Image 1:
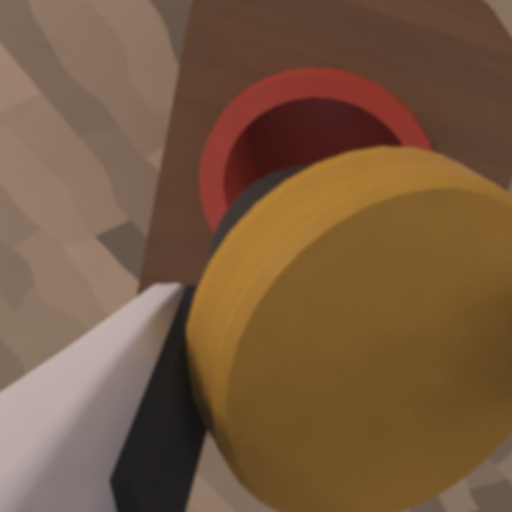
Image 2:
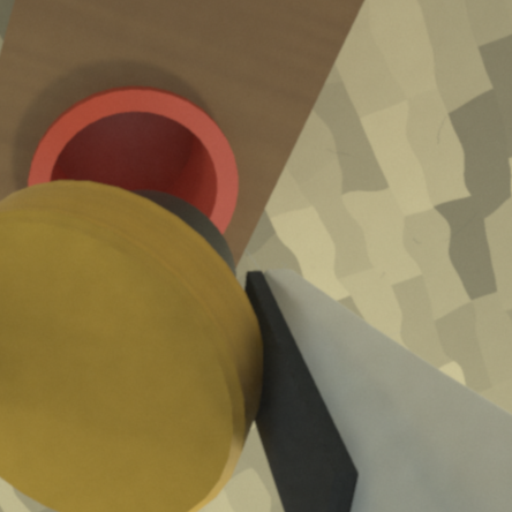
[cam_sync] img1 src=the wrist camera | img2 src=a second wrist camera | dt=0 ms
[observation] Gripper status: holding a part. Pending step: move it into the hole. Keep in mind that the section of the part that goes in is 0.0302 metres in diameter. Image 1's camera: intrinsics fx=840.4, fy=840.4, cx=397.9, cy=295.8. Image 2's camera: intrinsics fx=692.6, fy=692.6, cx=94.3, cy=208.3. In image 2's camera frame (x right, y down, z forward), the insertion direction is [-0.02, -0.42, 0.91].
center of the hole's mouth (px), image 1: (319,191)
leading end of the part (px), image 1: (299,255)
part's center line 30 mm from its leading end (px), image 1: (408,367)
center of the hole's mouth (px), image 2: (133,192)
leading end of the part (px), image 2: (153,268)
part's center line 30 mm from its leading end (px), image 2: (59,384)
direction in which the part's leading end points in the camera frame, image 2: [0.43, -0.37, 0.82]
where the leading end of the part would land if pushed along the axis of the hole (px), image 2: (140,198)
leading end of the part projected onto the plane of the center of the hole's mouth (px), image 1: (311,184)

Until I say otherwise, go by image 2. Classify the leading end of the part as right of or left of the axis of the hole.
right

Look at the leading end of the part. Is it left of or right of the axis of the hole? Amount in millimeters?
right, 1 mm

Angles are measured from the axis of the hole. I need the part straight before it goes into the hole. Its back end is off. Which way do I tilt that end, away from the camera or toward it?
Away from the camera.

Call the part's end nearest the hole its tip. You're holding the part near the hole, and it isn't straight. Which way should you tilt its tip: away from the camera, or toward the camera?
toward

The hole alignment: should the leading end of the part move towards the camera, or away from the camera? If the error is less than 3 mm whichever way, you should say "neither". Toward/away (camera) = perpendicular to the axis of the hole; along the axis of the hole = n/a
neither

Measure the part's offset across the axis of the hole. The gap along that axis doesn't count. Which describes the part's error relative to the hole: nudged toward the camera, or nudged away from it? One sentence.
It's nudged away from the camera.

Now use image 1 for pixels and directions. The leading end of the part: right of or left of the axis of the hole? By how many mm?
left, 2 mm
